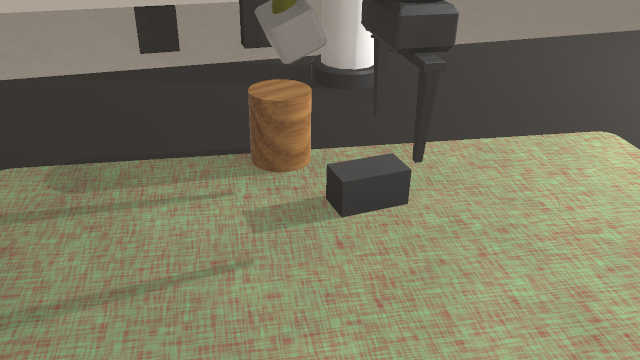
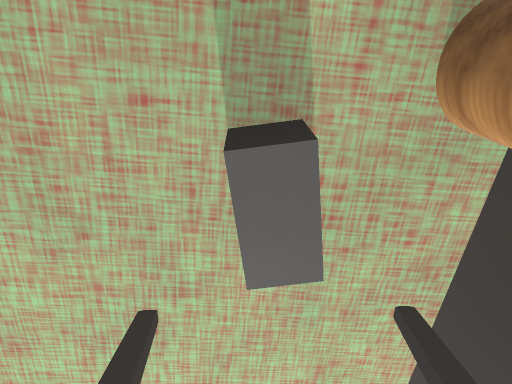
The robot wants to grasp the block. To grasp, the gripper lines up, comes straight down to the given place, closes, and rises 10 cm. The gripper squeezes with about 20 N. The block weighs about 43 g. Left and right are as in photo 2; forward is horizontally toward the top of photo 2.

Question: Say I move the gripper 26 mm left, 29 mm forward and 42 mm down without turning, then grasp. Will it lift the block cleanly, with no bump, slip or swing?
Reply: No.

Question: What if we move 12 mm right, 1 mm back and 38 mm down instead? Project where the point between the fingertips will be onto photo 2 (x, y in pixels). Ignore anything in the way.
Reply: [297, 244]
